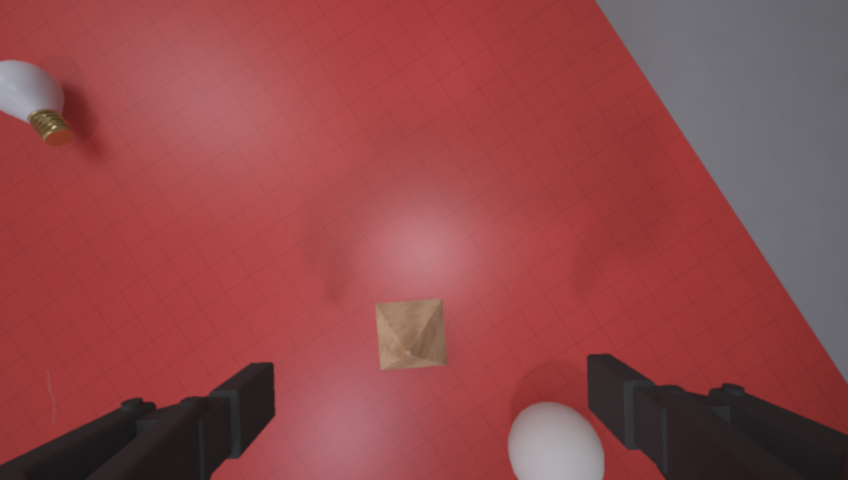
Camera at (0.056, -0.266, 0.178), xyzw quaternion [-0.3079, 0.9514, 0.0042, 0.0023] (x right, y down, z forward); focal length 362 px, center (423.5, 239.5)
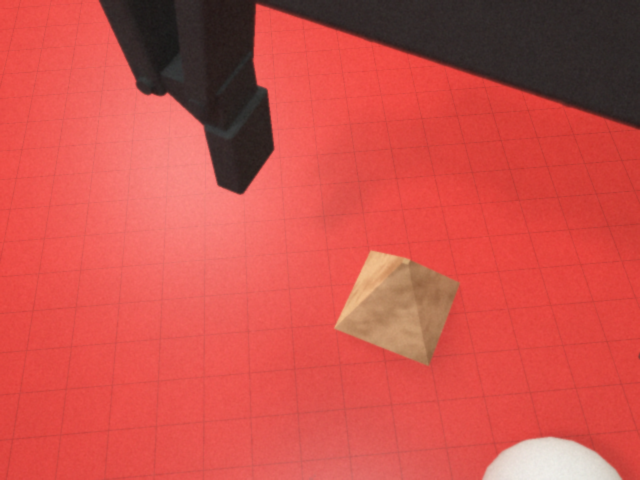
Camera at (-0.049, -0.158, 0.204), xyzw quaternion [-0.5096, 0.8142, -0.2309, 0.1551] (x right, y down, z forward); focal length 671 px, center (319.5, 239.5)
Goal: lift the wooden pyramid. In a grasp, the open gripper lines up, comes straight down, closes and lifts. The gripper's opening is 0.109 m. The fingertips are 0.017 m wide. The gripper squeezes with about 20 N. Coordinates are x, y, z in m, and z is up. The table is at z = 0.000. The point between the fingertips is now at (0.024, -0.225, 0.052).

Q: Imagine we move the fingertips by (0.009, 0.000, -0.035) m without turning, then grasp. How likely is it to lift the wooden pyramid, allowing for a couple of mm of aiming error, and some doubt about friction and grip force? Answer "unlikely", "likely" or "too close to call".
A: too close to call
